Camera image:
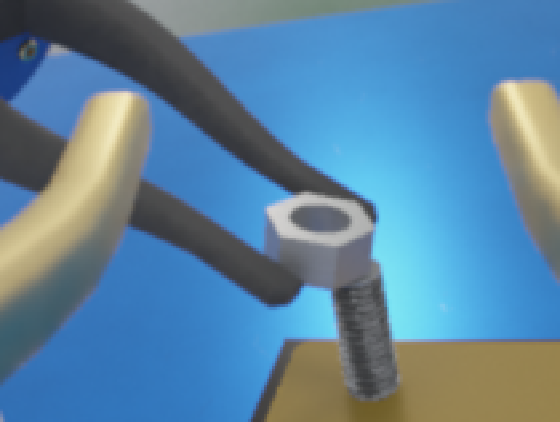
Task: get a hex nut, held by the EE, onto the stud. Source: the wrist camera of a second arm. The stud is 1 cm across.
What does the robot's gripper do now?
Swing the hex nut's back end 14° left, pivoting on its leading end. Shift the hex nut 6.1 mm right and 0.8 mm farther from the camera. Then push it straight on.
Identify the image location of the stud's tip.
(353, 268)
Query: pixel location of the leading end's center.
(315, 263)
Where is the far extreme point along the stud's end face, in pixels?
(350, 254)
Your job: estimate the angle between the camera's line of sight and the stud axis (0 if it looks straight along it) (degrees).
59°
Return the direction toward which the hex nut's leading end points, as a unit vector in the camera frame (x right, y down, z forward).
[-0.08, 0.92, 0.39]
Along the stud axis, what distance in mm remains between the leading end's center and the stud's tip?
2.7 mm
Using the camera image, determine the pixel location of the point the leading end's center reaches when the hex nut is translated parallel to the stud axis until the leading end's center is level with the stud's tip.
(318, 277)
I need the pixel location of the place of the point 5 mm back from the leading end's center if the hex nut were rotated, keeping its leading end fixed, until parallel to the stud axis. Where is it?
(311, 237)
